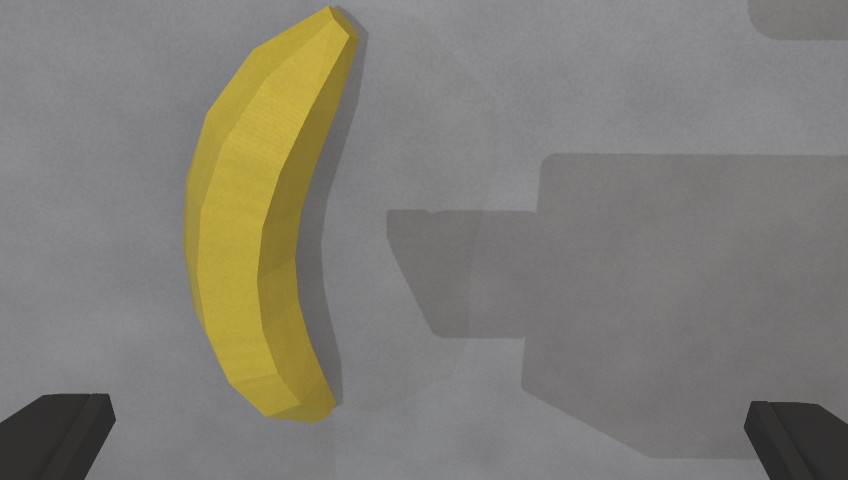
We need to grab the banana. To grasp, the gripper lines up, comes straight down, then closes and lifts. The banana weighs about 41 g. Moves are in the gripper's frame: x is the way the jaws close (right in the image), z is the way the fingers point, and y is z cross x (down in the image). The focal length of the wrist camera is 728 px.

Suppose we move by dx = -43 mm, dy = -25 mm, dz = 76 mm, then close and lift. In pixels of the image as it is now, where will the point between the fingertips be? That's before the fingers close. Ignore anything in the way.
[223, 56]

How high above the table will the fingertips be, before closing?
17 mm

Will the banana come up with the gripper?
No.
